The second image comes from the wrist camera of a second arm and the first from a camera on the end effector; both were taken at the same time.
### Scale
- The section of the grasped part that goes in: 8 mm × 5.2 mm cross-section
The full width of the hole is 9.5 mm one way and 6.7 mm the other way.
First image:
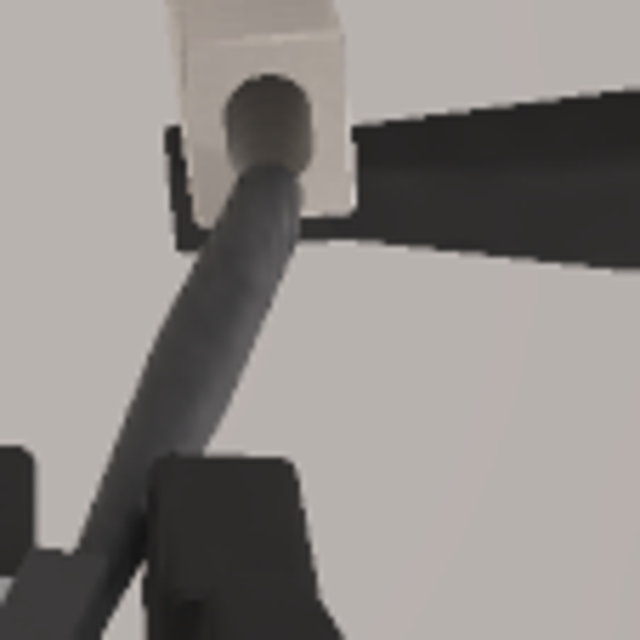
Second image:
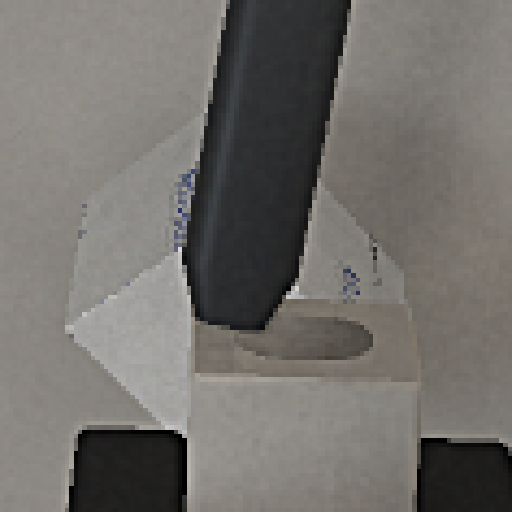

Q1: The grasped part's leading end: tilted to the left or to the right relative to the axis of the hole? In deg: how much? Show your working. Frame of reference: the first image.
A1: Leading end at [273, 196]
50 mm back along its center line: [164, 432]
If it were straight, that would be at [344, 535]
The difference has a component of 153.9 px to the left
At about 16.42 px/mm, that's 153.9 / 16.42 = 9.4 mm
Its rear end leans asin(9.4 / 50) = 11° that way, so its leading end points to the right
So: right, 11°
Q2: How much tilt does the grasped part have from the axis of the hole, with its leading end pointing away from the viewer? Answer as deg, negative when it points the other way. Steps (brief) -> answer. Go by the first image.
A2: Leading end at [273, 196]
50 mm back along its center line: [164, 432]
If it were straight, that would be at [344, 535]
The difference has a component of 121.0 px toward the viewer
At about 14.22 px/mm, that's 121.0 / 14.22 = 8.5 mm
Its rear end leans asin(8.5 / 50) = 10° that way, so its leading end points away from the viewer
So: 10
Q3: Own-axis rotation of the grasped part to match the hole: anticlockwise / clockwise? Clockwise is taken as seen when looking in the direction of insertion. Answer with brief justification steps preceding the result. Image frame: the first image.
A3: Across its leading end, its midline runs from [253, 194] to [294, 199]
Matched to the hole, that would run from [253, 197] to [294, 196]
So it's rolled about 8° clockwise
So: anticlockwise
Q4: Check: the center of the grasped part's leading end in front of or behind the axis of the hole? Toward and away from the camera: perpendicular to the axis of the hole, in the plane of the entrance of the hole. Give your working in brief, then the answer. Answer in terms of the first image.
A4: The first image: leading end at [273, 196], hole at [269, 131]
The second image: leading end at [228, 322], hole at [303, 337]
Let g be the gap along the axis, d the offset away from the first image's camera, and s the offset to the right in the first image
s ≈ -0.7 mm
In the first image it looks 5.0 mm out along the axis: 0.4 g + 0.92 d = 5.0
In the second image it looks 0.7 mm out along the axis: 0.89 g - 0.08 d - 0.44 s = 0.7
Solving: g = 0.9 mm, d = 5.0 mm
So: behind
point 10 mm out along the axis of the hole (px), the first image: [280, 185]
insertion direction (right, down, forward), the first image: [0.10, -0.41, 0.91]
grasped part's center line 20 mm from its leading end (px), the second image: [283, 33]
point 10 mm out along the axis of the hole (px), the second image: [311, 202]
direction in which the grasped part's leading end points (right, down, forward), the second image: [-0.16, 0.96, 0.24]
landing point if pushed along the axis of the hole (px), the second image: [228, 334]
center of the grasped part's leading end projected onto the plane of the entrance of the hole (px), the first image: [272, 191]
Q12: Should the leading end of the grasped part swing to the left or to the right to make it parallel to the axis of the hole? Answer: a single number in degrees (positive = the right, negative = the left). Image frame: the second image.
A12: 8
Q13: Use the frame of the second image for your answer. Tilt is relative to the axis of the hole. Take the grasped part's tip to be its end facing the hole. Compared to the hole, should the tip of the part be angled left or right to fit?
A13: Right.
